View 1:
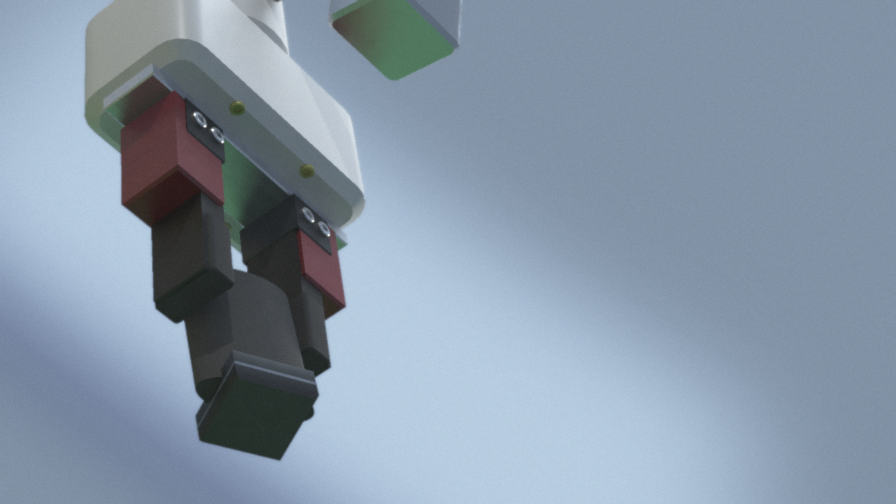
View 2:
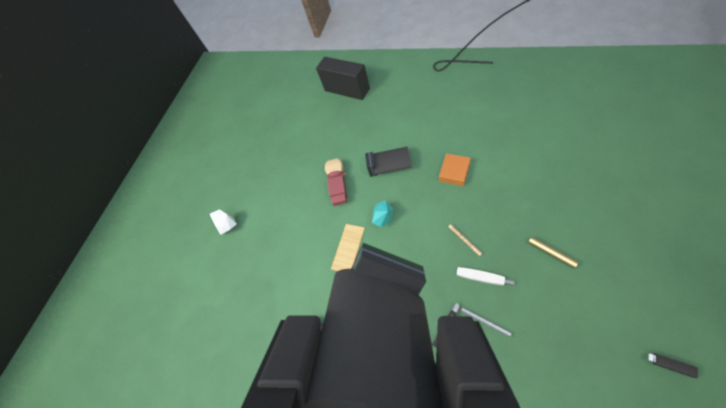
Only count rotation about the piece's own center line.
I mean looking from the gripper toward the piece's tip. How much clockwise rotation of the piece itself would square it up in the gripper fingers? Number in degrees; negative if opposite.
-24
